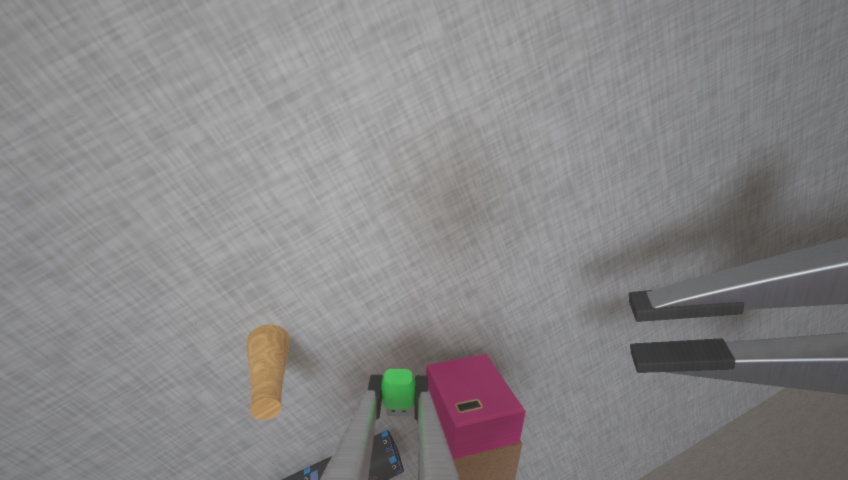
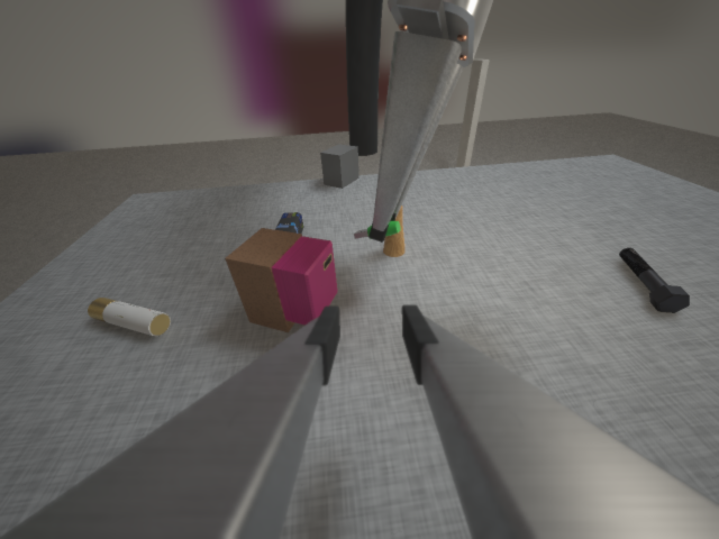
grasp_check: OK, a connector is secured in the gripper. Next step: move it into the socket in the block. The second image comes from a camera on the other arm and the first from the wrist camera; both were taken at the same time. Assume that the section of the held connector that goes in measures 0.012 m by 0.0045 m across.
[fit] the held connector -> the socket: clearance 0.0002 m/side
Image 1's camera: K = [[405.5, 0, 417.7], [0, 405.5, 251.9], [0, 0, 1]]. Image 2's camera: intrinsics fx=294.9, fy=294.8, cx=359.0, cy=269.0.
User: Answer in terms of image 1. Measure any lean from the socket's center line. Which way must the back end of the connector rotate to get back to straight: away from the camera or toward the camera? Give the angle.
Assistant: Away from the camera, 18°
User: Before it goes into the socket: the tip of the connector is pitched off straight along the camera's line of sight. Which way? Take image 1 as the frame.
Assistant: Away from the lens
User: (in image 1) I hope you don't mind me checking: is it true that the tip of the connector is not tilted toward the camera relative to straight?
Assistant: Yes
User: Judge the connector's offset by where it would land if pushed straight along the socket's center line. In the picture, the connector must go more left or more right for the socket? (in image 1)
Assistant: More right
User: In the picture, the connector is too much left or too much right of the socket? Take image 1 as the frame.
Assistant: Too much left
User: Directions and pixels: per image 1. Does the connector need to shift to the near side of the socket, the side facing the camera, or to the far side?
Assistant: far
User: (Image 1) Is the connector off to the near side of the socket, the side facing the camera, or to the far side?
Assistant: near
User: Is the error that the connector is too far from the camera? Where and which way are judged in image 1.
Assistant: No
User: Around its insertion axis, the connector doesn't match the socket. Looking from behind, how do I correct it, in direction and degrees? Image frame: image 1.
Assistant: Counter-clockwise by 17°
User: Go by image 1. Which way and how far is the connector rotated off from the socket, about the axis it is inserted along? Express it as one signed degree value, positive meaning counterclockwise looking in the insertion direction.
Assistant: -17°
